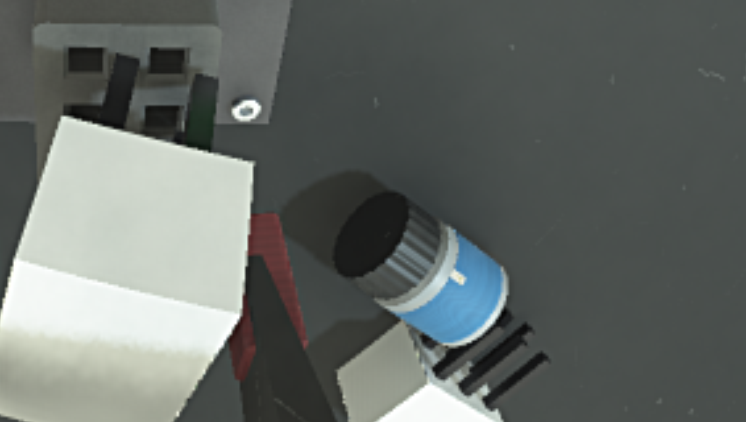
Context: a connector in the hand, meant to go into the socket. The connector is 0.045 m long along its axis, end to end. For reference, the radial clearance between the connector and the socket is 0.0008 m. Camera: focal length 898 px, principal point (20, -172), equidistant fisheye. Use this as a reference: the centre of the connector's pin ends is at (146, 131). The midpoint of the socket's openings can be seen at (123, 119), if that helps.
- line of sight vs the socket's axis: 46 degrees
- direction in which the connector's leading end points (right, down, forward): [0.25, -0.41, 0.88]
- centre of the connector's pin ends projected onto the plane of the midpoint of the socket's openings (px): (146, 122)
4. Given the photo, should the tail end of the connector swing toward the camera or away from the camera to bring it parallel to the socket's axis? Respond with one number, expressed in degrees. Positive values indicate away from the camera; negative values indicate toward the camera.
4
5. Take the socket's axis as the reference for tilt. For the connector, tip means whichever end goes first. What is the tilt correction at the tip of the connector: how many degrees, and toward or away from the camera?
4° toward the camera
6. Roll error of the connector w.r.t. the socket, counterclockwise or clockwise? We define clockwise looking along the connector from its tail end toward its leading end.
clockwise
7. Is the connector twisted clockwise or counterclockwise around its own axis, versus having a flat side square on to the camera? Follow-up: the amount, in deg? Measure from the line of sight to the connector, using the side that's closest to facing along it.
clockwise, 5 degrees
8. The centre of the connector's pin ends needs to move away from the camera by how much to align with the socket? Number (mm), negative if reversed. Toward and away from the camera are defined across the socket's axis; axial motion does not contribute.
-1
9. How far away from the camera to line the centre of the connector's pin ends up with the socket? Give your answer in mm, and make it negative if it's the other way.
-1
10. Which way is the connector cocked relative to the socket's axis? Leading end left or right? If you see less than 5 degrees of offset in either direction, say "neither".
right
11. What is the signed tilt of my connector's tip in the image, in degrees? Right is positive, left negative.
9°
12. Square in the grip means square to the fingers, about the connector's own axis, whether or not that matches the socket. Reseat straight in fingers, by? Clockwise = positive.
-11°
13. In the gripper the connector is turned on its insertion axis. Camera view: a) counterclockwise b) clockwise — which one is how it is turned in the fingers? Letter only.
b
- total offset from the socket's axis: 4 mm
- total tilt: 10 degrees
